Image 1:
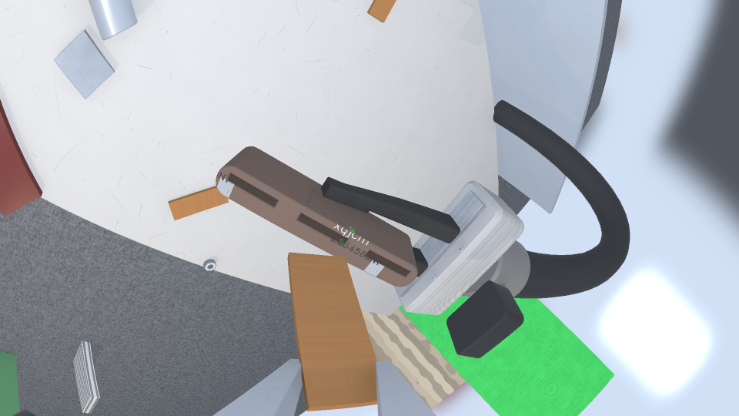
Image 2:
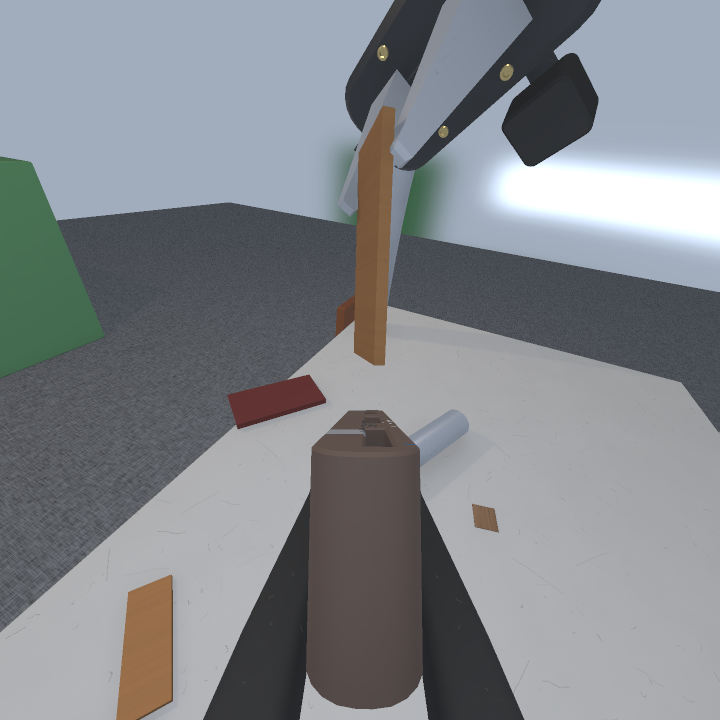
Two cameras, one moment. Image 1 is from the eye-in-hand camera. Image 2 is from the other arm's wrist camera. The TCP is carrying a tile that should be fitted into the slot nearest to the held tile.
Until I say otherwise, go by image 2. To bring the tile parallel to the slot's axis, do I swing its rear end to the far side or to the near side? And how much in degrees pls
16° to the far side
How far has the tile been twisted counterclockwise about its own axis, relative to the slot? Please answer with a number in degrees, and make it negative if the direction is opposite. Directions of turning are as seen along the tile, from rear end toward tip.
+16
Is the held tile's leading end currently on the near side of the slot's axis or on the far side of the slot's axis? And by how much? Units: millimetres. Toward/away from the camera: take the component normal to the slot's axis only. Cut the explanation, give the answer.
1 mm to the near side
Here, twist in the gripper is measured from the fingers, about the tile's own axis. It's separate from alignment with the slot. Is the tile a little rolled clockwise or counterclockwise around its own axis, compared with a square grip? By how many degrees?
18° clockwise
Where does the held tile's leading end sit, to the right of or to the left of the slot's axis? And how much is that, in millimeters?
2 mm left
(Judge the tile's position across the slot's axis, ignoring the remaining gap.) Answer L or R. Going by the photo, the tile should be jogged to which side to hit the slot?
R
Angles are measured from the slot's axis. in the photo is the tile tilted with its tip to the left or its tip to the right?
left
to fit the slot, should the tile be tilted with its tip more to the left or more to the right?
right
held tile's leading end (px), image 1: [316, 257]
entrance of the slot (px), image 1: [322, 230]
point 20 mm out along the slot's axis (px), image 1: [318, 251]
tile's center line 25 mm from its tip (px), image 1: [324, 296]
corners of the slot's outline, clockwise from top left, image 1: [300, 213], [348, 239], [343, 245], [296, 220]
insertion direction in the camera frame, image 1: [0.00, -0.46, 0.89]
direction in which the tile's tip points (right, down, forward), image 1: [-0.24, -0.56, 0.79]
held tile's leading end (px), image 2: [367, 358]
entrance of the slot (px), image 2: [372, 419]
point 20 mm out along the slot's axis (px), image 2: [372, 364]
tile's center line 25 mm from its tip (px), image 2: [369, 289]
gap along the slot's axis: 22 mm
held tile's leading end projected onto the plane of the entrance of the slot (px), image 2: [367, 419]
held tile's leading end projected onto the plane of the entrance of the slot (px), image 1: [321, 233]
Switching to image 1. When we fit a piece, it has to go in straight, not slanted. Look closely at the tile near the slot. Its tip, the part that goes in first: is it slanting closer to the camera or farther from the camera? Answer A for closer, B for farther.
A
